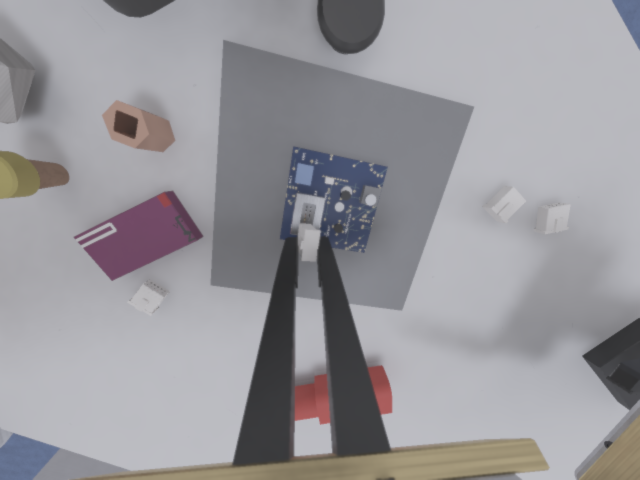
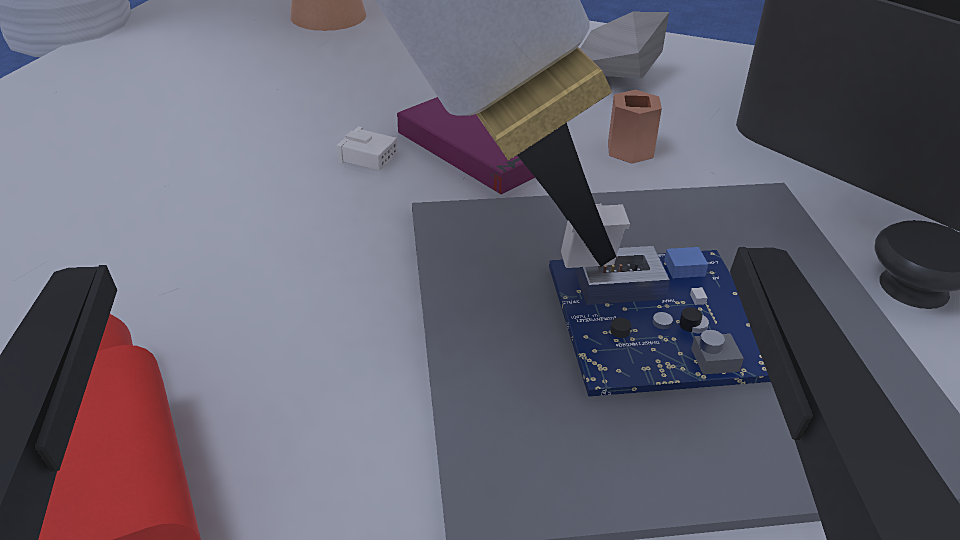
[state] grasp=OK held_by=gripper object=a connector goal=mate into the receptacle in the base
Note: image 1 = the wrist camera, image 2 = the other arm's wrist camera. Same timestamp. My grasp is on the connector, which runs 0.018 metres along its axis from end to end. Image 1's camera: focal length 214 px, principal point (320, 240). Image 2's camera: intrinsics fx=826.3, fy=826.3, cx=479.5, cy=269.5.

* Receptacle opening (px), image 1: (307, 216)
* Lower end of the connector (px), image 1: (303, 236)
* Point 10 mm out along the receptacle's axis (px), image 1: (307, 220)
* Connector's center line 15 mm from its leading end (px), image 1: (309, 243)
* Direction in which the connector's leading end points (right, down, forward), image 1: [-0.26, -0.29, 0.92]
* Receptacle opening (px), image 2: (622, 263)
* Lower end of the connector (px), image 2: (587, 257)
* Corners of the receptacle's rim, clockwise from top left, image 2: (594, 257), (644, 254), (651, 270), (600, 273)
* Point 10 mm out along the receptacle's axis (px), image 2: (626, 237)
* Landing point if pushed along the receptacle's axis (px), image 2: (586, 265)
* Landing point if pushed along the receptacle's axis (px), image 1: (304, 234)
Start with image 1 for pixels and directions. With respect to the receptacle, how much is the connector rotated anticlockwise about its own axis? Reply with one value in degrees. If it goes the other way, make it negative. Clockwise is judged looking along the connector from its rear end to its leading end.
2
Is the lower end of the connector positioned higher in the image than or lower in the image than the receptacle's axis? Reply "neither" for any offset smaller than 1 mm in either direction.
Lower
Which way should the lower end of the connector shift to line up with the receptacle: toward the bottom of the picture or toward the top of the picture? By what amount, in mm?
Up, 11 mm
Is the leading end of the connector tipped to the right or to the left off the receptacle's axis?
Left
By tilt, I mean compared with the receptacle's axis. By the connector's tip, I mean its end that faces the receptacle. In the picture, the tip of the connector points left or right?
left
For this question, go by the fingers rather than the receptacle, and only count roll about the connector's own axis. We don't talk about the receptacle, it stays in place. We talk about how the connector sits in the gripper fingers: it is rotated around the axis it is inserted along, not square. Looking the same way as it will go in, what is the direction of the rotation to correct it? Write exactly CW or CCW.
CCW
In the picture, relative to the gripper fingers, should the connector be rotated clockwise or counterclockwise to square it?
It should be rotated counterclockwise.
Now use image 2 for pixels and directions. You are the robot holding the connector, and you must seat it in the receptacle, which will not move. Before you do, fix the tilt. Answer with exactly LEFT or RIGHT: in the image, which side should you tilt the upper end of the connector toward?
LEFT
